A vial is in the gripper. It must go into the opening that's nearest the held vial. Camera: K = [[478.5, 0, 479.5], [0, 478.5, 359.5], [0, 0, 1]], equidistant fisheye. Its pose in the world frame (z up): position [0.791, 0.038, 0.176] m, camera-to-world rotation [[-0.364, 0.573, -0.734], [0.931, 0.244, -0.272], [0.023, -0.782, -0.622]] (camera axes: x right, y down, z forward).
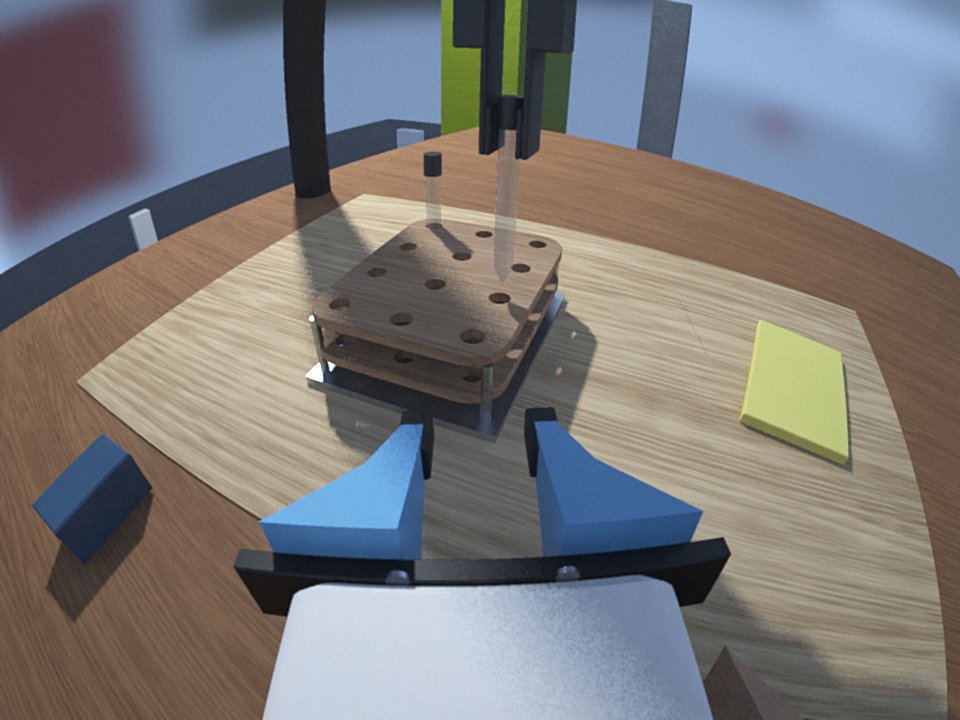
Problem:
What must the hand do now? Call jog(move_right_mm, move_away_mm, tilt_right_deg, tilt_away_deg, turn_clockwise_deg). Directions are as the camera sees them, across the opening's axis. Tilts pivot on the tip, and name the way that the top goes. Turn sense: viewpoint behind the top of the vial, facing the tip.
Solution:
jog(-0.9, -2.8, 0, 0, 0)

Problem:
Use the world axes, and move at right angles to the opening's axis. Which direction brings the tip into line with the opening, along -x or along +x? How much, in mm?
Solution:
+x, 3 mm

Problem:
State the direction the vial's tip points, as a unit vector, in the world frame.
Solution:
[0.00, 0.00, -1.00]

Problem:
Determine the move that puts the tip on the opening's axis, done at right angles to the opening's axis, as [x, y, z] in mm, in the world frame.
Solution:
[3.0, 0.0, 0.0]

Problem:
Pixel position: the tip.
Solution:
(502, 280)

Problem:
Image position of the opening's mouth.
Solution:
(499, 298)

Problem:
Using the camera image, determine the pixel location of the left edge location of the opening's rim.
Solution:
(488, 297)

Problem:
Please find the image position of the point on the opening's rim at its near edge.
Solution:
(499, 304)

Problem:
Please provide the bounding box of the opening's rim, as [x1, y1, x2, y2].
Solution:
[488, 292, 510, 304]

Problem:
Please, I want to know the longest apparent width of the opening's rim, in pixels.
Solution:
23 px

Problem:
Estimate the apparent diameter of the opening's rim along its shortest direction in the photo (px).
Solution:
12 px

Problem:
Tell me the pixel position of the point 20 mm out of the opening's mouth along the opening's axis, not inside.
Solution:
(501, 261)

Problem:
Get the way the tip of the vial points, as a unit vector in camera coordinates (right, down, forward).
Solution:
[-0.02, 0.78, 0.62]

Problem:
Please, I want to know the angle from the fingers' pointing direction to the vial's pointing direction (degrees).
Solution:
0 deg

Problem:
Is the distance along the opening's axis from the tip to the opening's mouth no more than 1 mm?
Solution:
No

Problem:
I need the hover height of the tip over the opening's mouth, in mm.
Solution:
8 mm

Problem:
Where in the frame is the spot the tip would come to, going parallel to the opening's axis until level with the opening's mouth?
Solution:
(501, 295)

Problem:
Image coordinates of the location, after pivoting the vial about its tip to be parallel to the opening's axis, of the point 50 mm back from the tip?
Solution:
(507, 180)

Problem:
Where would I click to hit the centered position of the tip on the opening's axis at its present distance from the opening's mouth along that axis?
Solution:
(500, 283)
